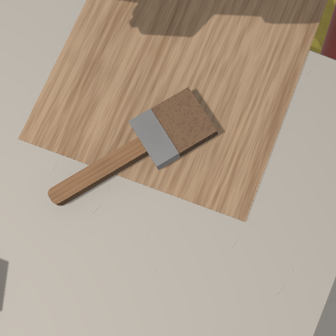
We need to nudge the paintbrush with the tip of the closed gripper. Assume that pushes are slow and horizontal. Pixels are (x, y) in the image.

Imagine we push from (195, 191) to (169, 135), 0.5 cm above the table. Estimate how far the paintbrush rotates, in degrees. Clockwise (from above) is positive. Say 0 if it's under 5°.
-14
